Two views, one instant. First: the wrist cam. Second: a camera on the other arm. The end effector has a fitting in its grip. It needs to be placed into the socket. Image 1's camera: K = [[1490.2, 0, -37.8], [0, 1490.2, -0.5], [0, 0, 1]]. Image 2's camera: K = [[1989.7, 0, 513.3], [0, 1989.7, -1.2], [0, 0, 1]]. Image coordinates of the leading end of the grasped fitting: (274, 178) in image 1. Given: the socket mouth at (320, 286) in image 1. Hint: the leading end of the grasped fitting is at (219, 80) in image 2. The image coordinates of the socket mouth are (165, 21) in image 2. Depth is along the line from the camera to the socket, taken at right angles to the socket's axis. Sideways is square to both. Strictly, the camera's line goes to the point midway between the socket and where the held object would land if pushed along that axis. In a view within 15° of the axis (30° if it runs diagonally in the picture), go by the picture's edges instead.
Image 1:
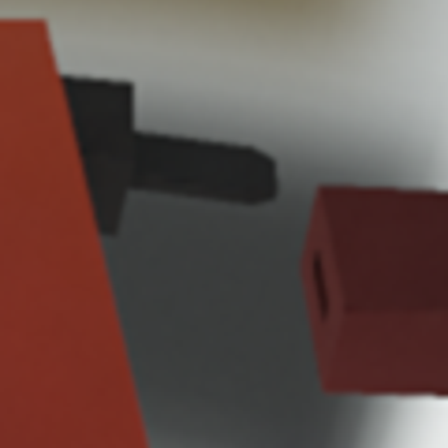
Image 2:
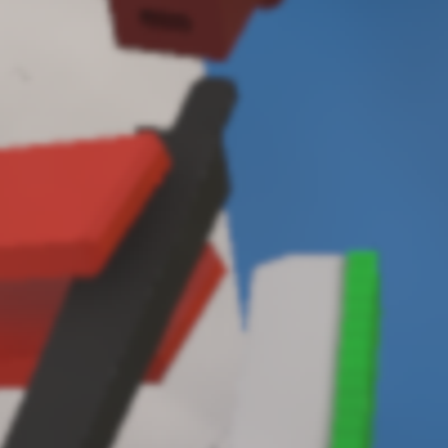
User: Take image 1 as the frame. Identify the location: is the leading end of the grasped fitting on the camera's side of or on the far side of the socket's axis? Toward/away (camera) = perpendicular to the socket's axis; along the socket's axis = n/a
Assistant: far side

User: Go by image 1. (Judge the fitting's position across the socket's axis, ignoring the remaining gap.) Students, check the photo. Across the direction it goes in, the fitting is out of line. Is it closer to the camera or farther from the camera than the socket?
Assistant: Farther

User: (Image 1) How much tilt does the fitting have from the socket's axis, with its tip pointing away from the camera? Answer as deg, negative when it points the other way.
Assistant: 2

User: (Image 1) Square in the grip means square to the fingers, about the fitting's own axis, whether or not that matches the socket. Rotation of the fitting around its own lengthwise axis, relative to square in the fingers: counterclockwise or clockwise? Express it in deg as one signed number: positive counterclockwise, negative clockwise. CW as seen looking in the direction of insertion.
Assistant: -20

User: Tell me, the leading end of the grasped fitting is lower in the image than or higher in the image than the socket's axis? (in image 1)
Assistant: higher

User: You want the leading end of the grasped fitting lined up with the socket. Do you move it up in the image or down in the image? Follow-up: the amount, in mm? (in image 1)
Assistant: down, 7 mm

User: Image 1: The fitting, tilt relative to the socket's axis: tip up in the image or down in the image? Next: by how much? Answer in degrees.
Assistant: down, 5 degrees

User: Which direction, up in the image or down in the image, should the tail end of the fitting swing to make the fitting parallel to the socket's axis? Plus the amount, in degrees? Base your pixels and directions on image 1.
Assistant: down, 5 degrees

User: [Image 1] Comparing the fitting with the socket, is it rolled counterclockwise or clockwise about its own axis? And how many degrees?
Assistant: clockwise, 1 degree

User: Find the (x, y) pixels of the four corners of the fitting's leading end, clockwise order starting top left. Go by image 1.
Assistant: (274, 157), (278, 189), (275, 200), (271, 168)

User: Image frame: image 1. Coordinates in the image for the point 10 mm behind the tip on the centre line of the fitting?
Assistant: (132, 159)

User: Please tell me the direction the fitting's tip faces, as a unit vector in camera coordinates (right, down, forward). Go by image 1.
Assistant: [0.99, 0.13, -0.01]

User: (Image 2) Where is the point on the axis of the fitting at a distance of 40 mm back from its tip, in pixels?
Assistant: (71, 415)

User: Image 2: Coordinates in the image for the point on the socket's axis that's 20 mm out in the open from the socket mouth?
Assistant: (83, 153)

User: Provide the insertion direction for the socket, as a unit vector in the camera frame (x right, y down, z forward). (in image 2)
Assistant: [0.23, -0.58, 0.78]

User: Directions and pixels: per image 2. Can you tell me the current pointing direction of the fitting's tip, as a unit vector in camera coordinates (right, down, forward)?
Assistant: [0.19, -0.65, 0.73]

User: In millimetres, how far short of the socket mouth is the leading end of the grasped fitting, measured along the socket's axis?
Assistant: 3 mm

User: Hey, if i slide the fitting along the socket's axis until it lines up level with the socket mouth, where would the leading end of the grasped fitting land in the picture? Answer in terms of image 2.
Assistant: (229, 62)

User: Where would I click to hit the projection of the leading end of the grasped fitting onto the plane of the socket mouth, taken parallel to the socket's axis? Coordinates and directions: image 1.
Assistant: (317, 180)

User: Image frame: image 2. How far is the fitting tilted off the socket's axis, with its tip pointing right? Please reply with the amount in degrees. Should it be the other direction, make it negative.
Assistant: -4

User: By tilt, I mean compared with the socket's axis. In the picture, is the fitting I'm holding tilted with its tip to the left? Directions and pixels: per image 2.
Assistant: Yes
